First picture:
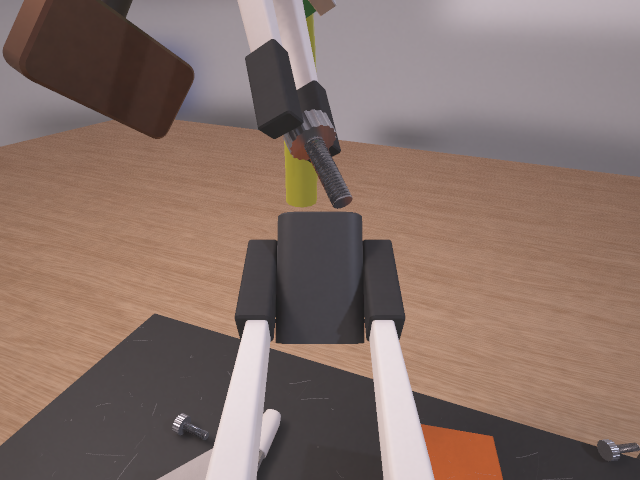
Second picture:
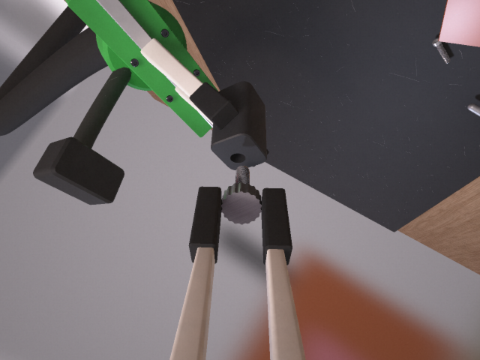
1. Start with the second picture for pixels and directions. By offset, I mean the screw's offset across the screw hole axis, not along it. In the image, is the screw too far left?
No
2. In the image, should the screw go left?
Yes
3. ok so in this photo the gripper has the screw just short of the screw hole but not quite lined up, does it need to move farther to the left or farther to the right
farther to the left
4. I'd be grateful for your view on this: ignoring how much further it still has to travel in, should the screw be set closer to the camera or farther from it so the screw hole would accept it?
closer
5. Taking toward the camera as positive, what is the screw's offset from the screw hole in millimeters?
-3.4 mm
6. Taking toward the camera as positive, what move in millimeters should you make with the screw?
3.4 mm
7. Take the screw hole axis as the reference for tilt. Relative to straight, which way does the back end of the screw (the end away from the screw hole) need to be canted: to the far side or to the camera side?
Far side
